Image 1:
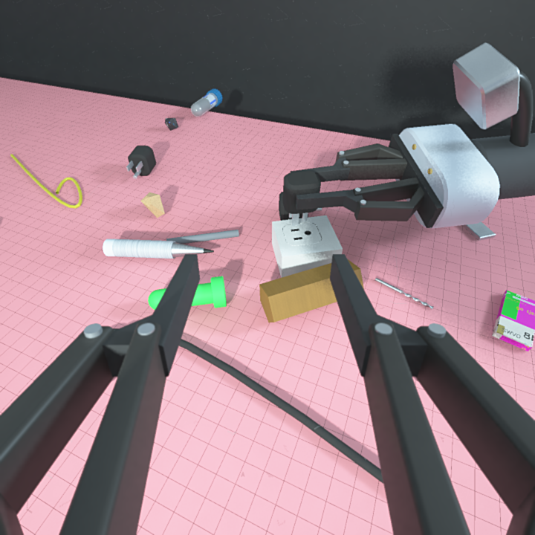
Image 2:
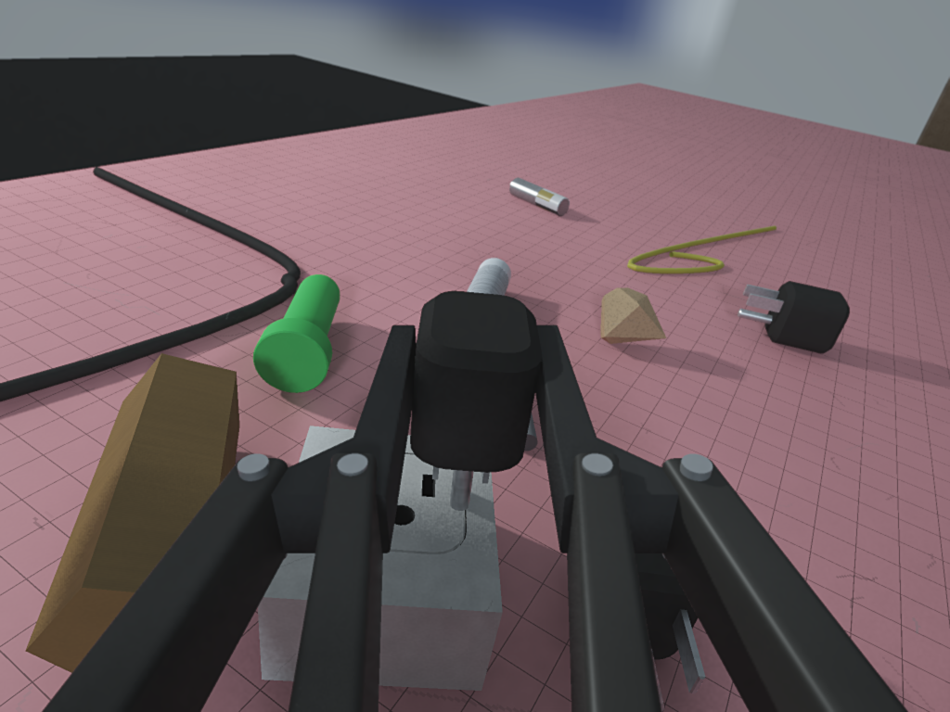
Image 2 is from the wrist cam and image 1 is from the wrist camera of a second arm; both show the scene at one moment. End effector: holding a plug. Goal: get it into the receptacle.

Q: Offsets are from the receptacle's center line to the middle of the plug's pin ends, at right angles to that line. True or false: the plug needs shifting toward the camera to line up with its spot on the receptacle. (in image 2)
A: True

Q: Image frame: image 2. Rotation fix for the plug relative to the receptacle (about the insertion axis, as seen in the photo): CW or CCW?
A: CCW

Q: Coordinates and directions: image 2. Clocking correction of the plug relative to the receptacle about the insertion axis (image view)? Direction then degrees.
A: CCW 2 deg
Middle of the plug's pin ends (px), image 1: [298, 220]
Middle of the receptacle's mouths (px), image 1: [301, 233]
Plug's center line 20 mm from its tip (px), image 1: [300, 204]
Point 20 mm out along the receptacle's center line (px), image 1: [303, 216]
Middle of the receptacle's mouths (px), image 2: [402, 497]
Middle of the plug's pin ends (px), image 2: [459, 488]
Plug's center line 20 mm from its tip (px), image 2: [467, 425]
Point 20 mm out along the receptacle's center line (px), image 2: [410, 436]
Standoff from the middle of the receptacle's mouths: 5 mm
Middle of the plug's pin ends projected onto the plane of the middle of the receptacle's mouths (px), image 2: [457, 501]
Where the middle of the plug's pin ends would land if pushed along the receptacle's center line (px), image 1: [298, 224]

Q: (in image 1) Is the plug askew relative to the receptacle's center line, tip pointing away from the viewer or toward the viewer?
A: Away
